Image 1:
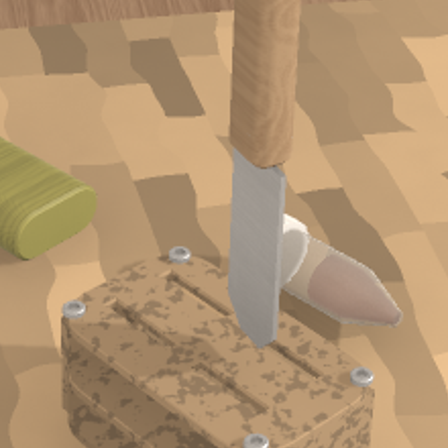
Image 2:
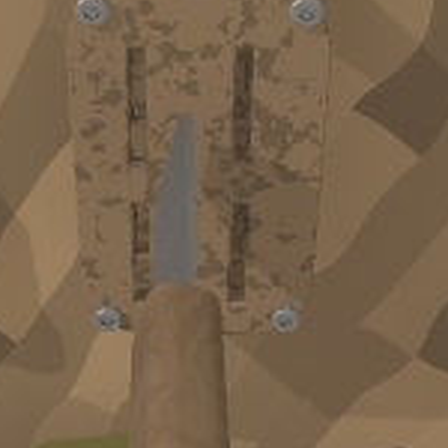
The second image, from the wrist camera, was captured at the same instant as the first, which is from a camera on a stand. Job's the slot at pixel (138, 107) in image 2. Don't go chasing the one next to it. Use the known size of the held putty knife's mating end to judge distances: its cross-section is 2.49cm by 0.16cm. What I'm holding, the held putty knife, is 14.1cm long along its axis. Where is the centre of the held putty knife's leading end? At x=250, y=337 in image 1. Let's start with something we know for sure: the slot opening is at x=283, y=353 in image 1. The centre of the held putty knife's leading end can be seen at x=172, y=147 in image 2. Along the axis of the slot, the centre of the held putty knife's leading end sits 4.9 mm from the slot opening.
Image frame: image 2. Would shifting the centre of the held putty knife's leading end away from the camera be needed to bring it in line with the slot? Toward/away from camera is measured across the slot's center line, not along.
no

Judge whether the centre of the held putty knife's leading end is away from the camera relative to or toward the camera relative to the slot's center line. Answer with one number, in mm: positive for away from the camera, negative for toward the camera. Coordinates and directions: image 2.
7

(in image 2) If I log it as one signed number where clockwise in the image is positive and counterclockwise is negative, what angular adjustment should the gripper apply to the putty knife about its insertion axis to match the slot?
-14°

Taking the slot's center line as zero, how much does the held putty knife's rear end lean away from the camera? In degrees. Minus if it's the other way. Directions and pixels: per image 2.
0

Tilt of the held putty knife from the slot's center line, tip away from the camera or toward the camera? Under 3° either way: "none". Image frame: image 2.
none

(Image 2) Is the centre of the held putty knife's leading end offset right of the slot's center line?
yes

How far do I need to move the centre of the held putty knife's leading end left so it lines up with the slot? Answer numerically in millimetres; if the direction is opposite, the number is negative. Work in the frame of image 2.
7
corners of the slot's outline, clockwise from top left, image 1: x=247, y=333, x=255, y=328, x=321, y=373, x=313, y=378
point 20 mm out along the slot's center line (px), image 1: x=287, y=296
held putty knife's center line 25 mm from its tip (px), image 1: x=254, y=265
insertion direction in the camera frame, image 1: [-0.06, 0.88, 0.47]
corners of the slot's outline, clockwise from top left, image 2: x=128, y=49, x=145, y=49, x=148, y=163, x=132, y=163
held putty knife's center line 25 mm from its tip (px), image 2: x=173, y=208
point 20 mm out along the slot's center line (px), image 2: x=137, y=152
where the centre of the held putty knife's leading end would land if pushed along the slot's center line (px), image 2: x=171, y=136
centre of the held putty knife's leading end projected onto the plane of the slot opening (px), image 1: x=250, y=351
